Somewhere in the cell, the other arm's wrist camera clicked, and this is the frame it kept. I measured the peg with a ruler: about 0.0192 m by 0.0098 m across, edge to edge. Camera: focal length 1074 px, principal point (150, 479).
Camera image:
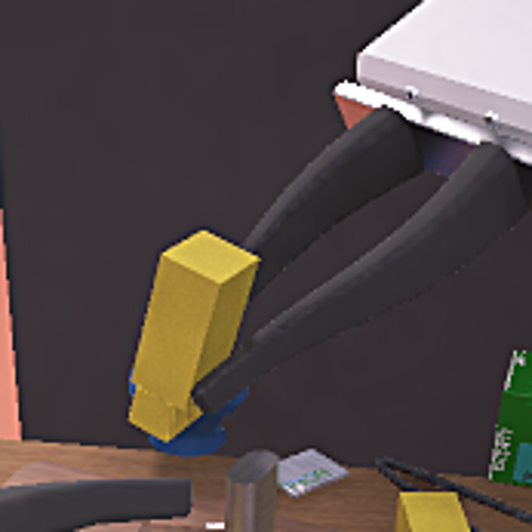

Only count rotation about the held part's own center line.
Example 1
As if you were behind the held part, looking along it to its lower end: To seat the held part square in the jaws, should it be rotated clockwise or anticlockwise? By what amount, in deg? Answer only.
clockwise, 32 deg
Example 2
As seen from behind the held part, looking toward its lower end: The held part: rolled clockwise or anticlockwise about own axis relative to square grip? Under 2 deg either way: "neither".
anticlockwise
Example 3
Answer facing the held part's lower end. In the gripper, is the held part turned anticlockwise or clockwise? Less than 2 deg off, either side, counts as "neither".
clockwise
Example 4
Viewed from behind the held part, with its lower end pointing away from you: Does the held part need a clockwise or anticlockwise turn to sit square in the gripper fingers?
clockwise
